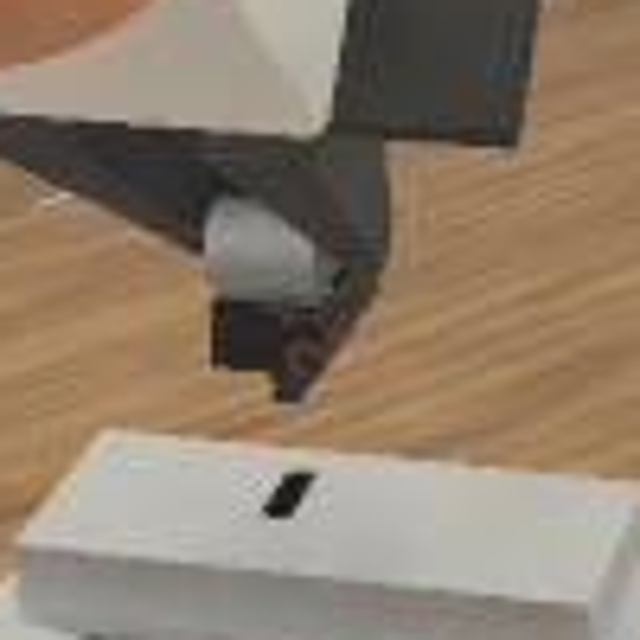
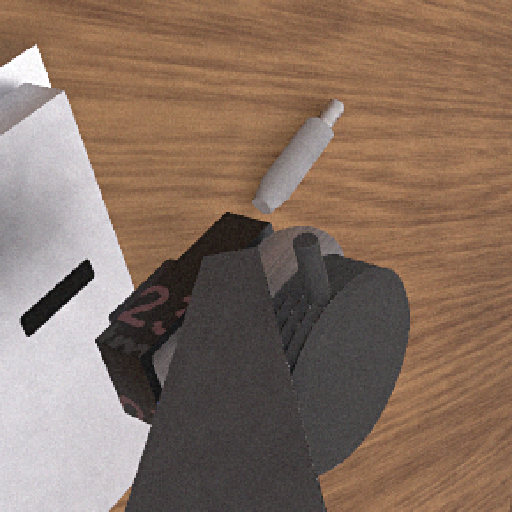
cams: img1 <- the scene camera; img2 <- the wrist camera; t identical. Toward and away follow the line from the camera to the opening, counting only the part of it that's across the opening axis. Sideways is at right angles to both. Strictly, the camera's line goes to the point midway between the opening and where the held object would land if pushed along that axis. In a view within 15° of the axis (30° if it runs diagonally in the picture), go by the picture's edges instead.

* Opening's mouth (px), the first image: (289, 493)
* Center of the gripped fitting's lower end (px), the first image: (299, 383)
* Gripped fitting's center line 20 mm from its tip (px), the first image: (294, 253)
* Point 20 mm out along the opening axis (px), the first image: (287, 365)
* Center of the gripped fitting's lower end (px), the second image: (142, 295)
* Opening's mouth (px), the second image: (58, 296)
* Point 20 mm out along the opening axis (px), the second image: (140, 329)
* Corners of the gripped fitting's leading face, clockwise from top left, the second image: (107, 316), (168, 258), (174, 275), (114, 334)
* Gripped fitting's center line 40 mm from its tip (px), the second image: (337, 364)
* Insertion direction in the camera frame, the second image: [-0.78, -0.14, 0.60]
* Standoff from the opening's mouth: 14.6 mm
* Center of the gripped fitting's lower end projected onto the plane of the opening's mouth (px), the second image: (83, 273)
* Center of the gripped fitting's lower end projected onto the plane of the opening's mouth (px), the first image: (300, 475)
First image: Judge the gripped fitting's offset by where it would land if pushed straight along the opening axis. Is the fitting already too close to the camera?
No
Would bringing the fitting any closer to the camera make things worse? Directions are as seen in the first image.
No
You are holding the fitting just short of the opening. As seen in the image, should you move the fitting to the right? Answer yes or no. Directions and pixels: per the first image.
No
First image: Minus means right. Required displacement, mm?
1.6 mm
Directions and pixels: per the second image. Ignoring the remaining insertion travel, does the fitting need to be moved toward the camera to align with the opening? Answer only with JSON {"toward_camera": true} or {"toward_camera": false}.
{"toward_camera": true}
